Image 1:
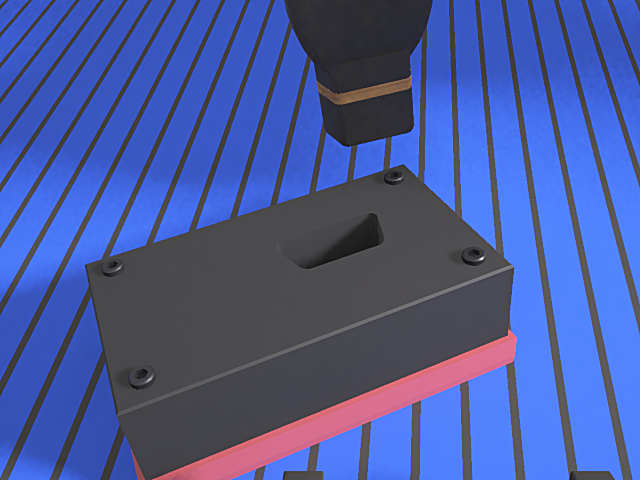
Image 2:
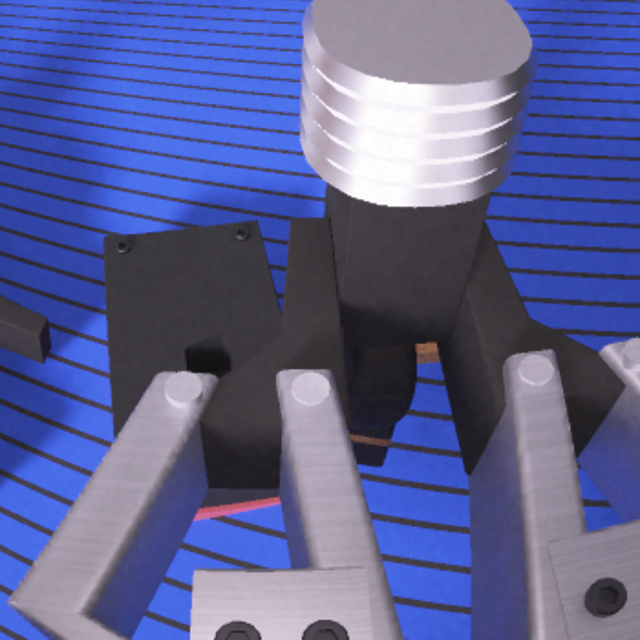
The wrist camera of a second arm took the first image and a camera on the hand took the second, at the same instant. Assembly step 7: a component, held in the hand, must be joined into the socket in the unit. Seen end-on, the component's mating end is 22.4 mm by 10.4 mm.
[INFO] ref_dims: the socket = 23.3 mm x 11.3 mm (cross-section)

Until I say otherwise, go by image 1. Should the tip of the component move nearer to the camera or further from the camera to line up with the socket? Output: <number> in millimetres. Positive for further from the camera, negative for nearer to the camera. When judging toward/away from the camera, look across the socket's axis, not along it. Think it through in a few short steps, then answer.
Image 1: tip at (373, 130), socket at (334, 241)
Image 2: tip at (354, 426), socket at (212, 375)
Let g be the gap along the axis, d the offset away from image 1's camera, and s the offset to the right in image 1
s ≈ 10.6 mm
In image 1 it looks 25.6 mm out along the axis: 0.79 g + 0.61 d - 0.03 s = 25.6
In image 2 it looks 28.8 mm across the axis (right is positive): 0.95 d - 0.32 s = 28.8
Solving: g = 6.6 mm, d = 33.9 mm
Final answer: -33.9
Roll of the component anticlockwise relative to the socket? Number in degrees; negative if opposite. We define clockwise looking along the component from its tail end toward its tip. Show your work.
Across its tip, its midline runs from (331, 140) to (415, 120)
Matched to the socket, that would run from (334, 143) to (411, 117)
So it's rolled about 11° clockwise
Final answer: -11
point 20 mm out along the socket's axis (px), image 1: (325, 158)
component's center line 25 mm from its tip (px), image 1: (362, 29)
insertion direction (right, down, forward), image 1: [0.10, 0.79, 0.60]
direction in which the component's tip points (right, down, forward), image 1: [0.15, 0.78, 0.61]
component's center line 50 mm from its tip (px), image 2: (382, 281)
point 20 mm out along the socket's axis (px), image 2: (207, 330)
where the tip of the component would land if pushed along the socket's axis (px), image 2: (351, 438)
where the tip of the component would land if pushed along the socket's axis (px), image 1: (375, 153)
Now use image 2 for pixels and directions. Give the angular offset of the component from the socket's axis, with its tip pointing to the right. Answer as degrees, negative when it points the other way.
0
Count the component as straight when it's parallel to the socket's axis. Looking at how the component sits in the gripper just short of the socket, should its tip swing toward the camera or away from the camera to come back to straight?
Its tip should swing 3° away from the camera.
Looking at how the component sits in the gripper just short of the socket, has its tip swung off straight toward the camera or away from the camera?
Its tip has swung 3° toward the camera.
